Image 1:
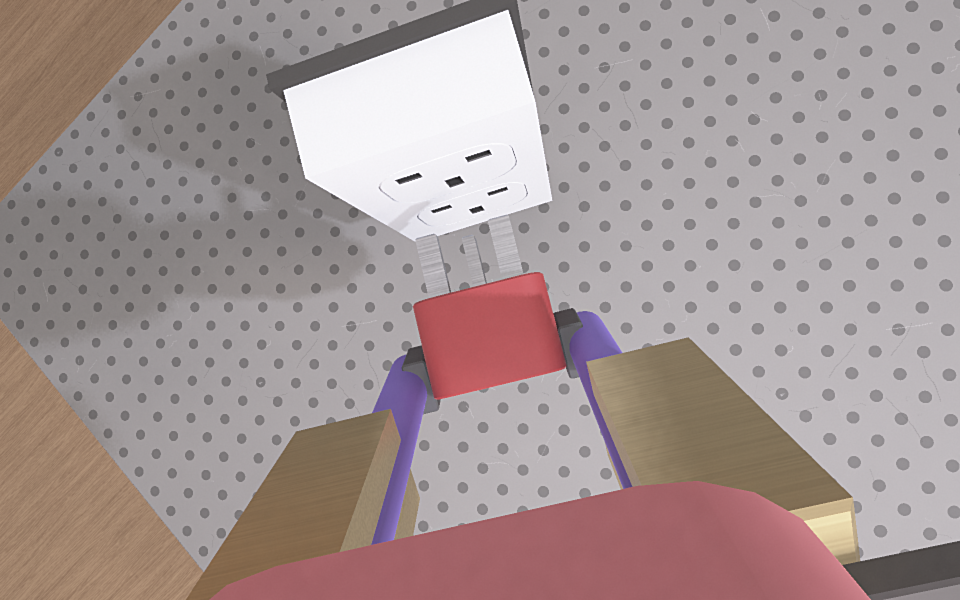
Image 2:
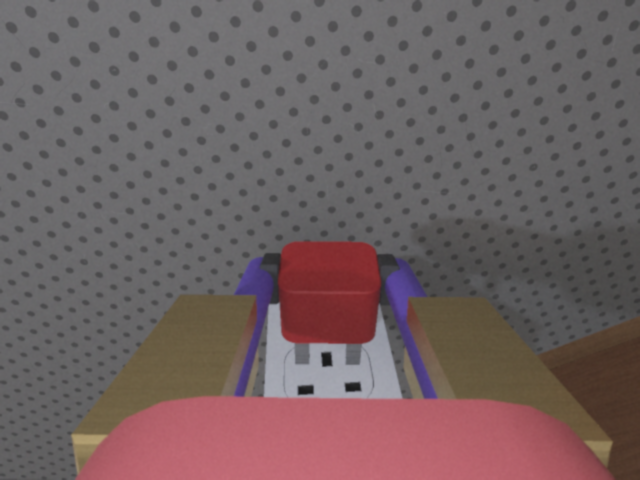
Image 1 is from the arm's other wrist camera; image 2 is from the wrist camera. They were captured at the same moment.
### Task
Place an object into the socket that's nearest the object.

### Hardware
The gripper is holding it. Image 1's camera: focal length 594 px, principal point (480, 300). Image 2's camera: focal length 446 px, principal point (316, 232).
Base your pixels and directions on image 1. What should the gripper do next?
Roll the object 4 deg anticlockwise, as seen from its back end. Then guide it straight in.
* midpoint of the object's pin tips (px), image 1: (466, 233)
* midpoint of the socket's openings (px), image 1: (450, 175)
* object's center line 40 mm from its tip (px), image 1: (496, 358)
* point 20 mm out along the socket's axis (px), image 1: (466, 236)
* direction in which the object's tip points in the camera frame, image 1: [-0.24, -0.97, 0.10]
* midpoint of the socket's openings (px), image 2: (327, 371)
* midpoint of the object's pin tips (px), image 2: (327, 344)
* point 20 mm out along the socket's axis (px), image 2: (327, 343)
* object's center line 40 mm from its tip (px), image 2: (328, 278)
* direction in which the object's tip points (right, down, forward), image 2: [0.00, 0.82, 0.58]
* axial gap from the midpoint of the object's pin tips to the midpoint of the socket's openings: 19.1 mm
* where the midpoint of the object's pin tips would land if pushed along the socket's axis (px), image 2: (327, 371)
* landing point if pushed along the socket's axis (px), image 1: (450, 175)
